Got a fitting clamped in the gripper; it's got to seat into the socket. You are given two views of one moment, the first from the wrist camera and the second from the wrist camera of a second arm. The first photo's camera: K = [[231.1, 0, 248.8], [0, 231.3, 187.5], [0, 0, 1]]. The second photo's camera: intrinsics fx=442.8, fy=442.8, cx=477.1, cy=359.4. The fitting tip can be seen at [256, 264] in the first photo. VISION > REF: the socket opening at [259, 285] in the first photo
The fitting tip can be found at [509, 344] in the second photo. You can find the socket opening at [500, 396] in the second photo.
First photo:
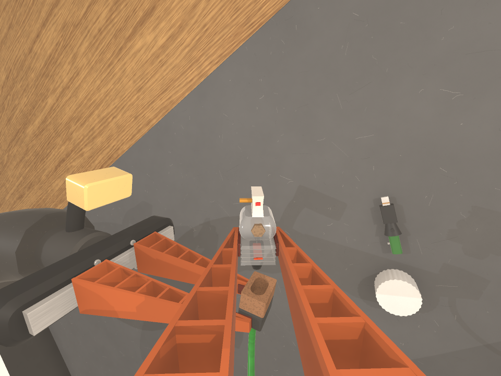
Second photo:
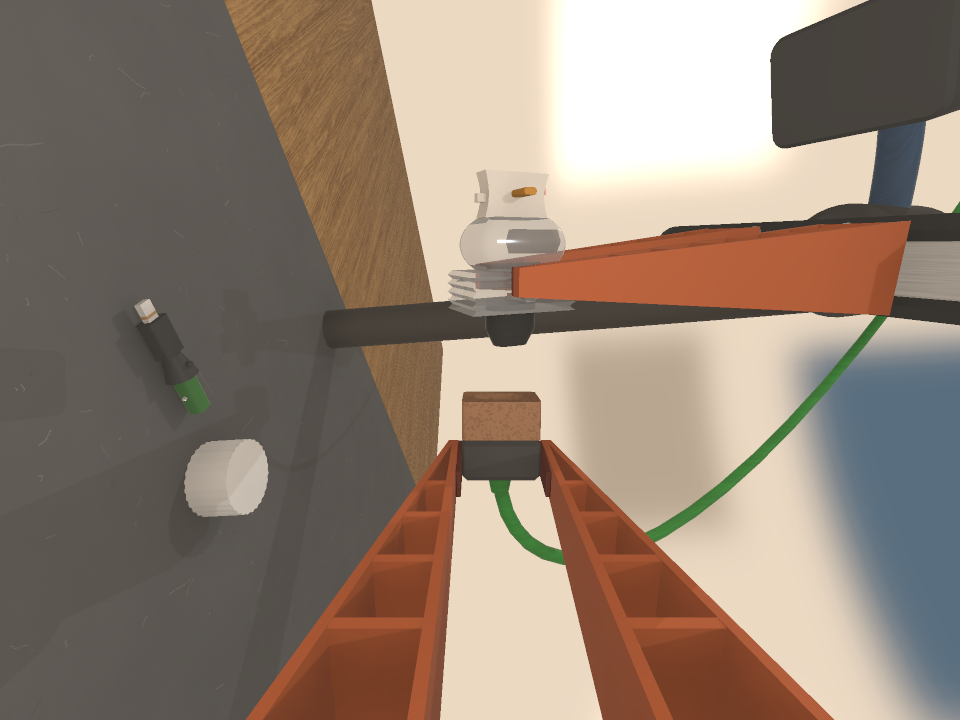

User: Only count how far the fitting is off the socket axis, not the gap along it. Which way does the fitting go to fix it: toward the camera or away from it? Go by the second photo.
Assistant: Away from the camera, 3.7 mm.
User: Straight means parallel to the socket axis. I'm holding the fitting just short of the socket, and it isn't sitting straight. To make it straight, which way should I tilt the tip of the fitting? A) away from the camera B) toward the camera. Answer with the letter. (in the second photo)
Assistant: B
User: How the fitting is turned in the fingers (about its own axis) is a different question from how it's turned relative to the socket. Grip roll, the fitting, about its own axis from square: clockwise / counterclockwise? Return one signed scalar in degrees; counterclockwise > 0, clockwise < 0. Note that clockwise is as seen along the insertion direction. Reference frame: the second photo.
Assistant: 0
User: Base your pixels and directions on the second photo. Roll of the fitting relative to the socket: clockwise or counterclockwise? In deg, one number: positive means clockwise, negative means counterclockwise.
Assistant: -24
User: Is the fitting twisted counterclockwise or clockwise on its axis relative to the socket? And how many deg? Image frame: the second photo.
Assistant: Counterclockwise, 24 degrees
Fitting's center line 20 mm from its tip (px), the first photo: [256, 235]
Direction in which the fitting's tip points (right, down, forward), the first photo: [0.00, 0.96, 0.28]
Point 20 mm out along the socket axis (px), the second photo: [500, 332]
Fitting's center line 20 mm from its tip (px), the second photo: [511, 276]
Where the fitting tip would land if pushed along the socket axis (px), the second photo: [509, 398]
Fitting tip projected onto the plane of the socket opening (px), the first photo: [252, 286]
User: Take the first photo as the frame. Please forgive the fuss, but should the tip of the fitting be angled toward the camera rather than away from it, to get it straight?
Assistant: No
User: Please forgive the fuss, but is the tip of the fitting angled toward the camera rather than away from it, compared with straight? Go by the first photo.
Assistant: Yes
